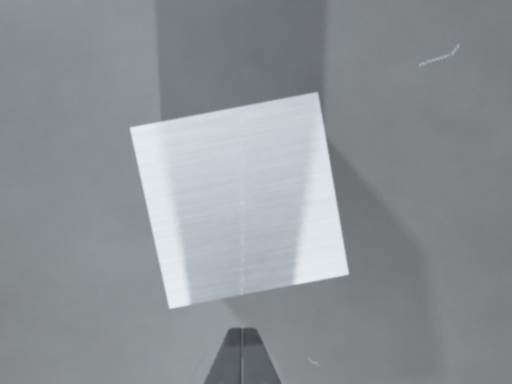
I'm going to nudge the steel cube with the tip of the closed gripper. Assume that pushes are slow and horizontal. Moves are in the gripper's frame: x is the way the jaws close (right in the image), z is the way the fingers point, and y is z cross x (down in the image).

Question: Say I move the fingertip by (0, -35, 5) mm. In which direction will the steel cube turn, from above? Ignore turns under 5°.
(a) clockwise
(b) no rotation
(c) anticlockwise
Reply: b
